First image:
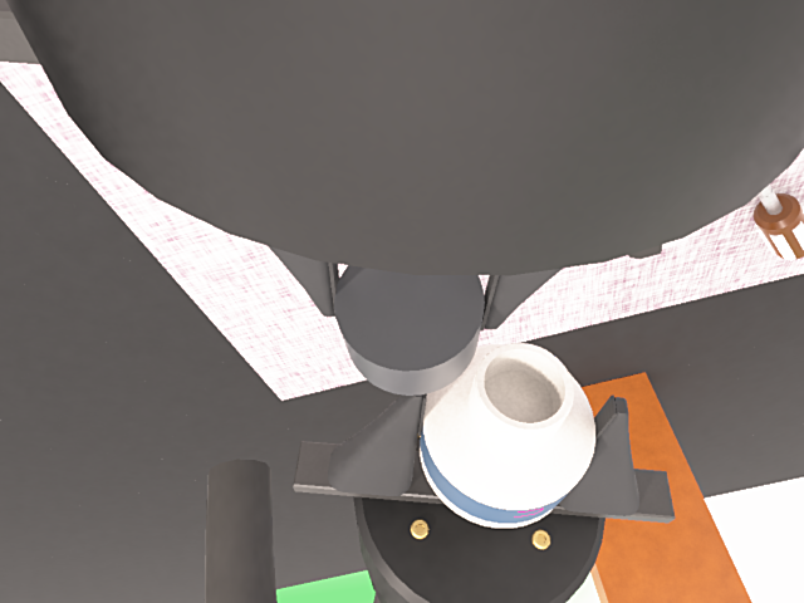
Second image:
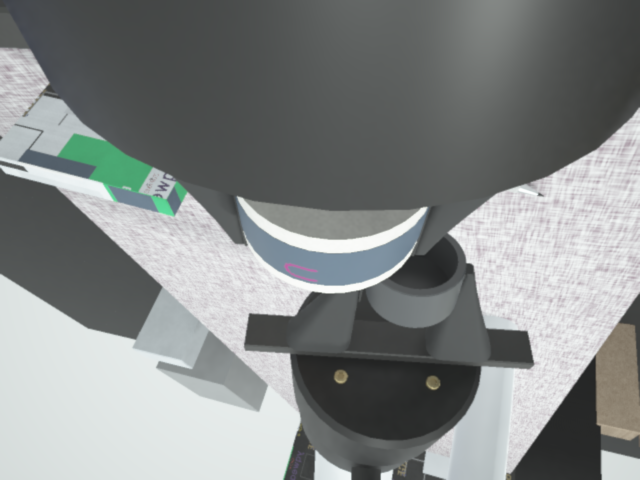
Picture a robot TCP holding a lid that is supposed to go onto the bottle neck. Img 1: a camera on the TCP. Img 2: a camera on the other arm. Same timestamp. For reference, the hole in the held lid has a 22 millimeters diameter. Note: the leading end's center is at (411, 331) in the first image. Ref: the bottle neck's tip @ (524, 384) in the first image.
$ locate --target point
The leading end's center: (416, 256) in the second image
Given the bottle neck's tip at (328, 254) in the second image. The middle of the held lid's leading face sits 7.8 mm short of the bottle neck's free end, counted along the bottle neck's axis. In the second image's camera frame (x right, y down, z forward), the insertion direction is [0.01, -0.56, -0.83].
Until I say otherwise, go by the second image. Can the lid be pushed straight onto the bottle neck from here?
Not yet. Tilt the lid's back end 5 deg to the left and 8 deg away from the viewer, pivoting on its leading end. Move the lid 22.2 mm to the left and 10.0 mm toward the viewer. Then guide it straight on.
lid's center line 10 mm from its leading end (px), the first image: (409, 310)
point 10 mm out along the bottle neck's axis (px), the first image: (535, 361)
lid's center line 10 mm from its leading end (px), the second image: (412, 279)
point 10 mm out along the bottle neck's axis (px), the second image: (327, 273)
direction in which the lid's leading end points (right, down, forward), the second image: [-0.05, -0.68, -0.73]
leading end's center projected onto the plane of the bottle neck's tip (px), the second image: (422, 240)
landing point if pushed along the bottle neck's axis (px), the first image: (410, 350)
